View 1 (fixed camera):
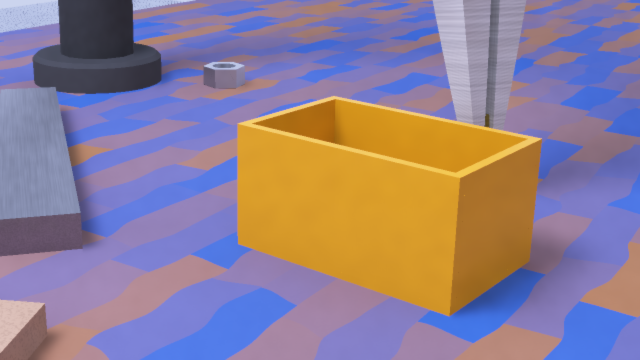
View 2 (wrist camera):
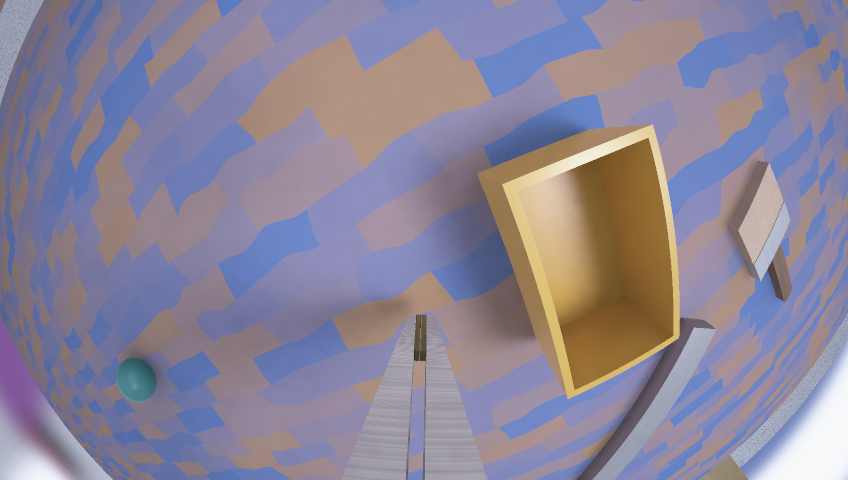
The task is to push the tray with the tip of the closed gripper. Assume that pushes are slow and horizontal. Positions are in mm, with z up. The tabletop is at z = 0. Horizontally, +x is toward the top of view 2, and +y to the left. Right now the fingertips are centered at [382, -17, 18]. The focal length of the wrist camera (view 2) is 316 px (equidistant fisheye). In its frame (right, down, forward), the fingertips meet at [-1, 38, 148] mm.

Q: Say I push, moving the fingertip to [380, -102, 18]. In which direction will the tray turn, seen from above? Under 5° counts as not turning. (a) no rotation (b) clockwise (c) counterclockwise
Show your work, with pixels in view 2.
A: The push goes from [421, 319] to [583, 316].
In view 2, it goes mostly right.
The center of mass is at [584, 254]. Projected to the push's height, it's at [580, 252].
The push's line passes below the center of mass.
Pushing right, below the center of mass, turns it counterclockwise.
Answer: c

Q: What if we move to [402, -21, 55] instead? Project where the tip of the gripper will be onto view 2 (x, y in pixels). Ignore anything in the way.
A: [429, 322]
